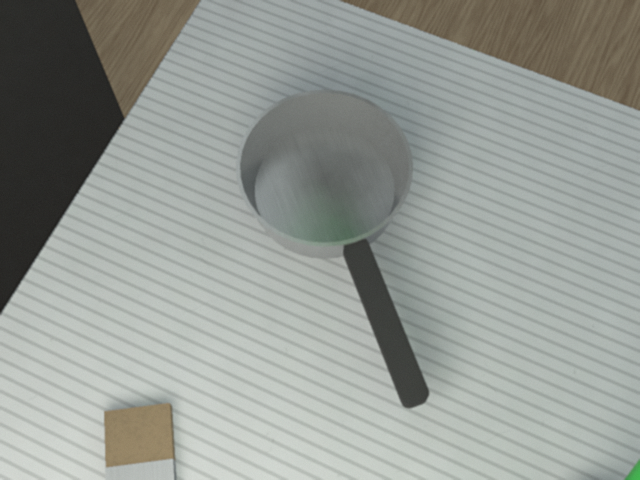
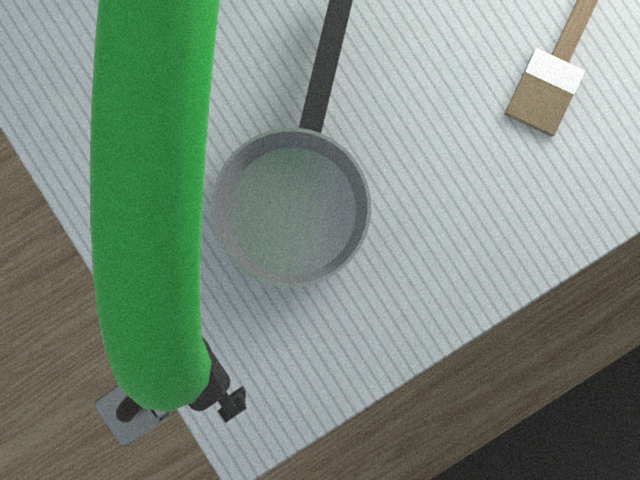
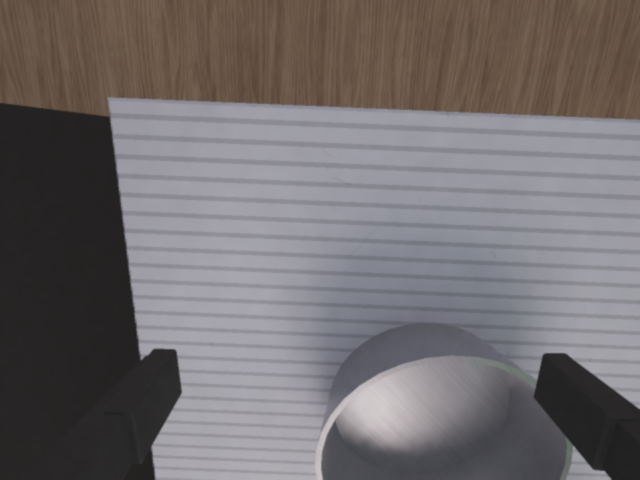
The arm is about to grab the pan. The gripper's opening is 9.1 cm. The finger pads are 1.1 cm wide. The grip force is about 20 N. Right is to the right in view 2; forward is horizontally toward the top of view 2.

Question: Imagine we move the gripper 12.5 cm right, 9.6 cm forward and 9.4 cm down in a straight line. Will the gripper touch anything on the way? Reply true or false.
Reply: false
